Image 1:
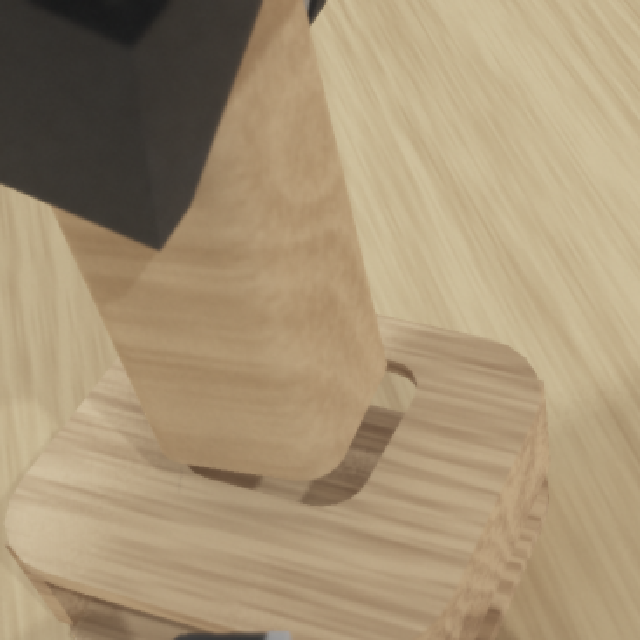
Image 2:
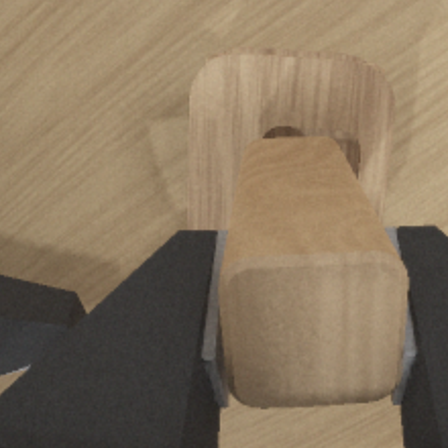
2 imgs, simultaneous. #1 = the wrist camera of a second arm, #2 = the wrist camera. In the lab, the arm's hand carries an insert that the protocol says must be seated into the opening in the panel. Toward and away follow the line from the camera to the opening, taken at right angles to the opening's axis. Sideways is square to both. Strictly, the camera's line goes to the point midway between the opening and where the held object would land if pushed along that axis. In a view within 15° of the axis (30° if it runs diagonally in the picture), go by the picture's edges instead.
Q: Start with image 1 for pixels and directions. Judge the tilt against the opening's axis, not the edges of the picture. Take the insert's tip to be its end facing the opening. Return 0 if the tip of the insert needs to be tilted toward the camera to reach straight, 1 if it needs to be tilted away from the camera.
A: 1
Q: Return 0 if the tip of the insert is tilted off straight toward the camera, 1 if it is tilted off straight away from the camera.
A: 0
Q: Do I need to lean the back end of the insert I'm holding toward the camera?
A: Yes.
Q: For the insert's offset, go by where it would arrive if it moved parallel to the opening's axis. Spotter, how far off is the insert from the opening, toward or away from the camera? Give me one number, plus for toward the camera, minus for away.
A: +3 mm
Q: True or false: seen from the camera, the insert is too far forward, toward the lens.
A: True
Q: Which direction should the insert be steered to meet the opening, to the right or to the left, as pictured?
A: It should be steered to the right.
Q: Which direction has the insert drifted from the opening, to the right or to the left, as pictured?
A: It has drifted to the left.
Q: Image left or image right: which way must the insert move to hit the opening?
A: Image right
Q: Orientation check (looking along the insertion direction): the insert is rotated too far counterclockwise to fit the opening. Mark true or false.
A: True
